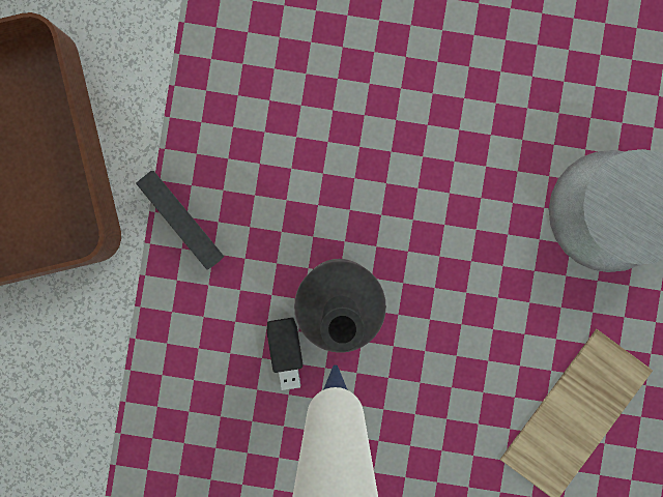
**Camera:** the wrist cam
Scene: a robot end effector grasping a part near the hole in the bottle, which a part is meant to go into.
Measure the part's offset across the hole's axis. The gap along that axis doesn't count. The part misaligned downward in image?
Yes

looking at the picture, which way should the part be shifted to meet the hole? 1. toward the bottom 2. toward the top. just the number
2

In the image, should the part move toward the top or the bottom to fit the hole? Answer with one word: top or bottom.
top

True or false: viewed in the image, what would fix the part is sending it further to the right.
True
